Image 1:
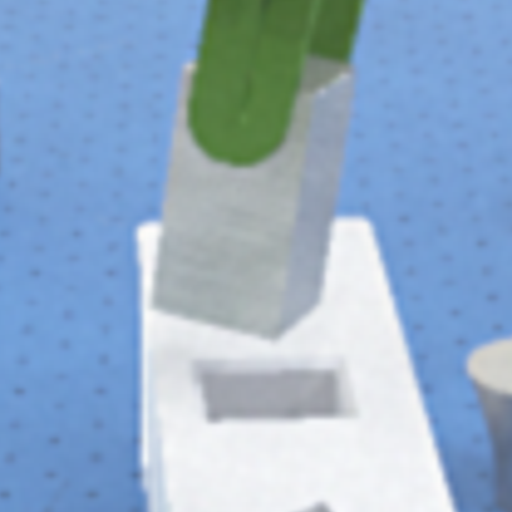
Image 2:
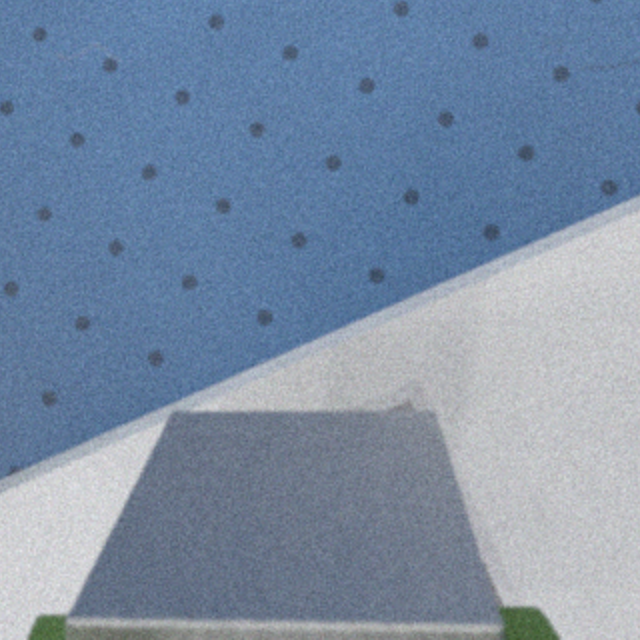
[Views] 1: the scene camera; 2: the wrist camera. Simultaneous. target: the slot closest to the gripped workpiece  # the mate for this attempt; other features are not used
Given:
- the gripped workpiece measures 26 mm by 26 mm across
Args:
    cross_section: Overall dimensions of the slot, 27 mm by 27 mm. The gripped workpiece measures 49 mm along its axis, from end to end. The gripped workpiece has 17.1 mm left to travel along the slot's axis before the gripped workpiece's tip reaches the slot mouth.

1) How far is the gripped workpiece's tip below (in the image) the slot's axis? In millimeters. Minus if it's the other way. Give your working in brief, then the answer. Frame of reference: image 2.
Leading end at (304, 539), slot at (350, 561)
Gap along the axis ≈ 17.1 mm
Pushed straight in, it lands at (321, 503)
Its miss has a component of 57.4 px toward the top of the picture
Scale that way ≈ 9.05 px/mm
Offset = 57.4 / 9.05 = 6.3 mm
Answer: -6.3
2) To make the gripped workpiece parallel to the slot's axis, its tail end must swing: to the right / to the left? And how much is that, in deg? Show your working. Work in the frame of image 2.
Leading end at (304, 539)
20 mm back along its center line: (298, 628)
If it were straight, that would be at (277, 597)
The difference has a component of 20.8 px to the right
At about 11.96 px/mm, that's 20.8 / 11.96 = 1.7 mm
Its tail end leans asin(1.7 / 20) = 5° that way, so its leading end points to the left
Answer: left, 5°
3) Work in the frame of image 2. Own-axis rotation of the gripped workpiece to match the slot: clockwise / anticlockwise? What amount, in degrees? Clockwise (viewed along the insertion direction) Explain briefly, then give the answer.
Across its leading end, its midline runs from (175, 538) to (436, 541)
Matched to the slot, that would run from (187, 590) to (424, 487)
So it's rolled about 24° clockwise
Answer: anticlockwise, 24°
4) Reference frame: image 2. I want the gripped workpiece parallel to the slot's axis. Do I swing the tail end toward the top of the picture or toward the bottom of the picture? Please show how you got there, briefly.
Leading end at (304, 539)
20 mm back along its center line: (298, 628)
If it were straight, that would be at (277, 597)
The difference has a component of 29.9 px toward the bottom of the picture
At about 12.36 px/mm, that's 29.9 / 12.36 = 2.4 mm
Its tail end leans asin(2.4 / 20) = 7° that way, so its leading end points toward the top of the picture
Answer: up
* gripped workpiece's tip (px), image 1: (235, 307)
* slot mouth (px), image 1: (272, 388)
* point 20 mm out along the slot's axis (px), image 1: (272, 292)
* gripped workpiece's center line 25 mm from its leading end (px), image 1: (253, 184)
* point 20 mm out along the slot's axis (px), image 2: (334, 615)
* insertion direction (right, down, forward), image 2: [0.17, 0.08, 0.98]
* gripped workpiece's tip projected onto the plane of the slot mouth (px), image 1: (236, 390)
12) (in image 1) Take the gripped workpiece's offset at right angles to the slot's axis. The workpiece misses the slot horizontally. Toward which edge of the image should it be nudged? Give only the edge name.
right
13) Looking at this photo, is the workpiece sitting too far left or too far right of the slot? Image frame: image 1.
It's sitting too far left.
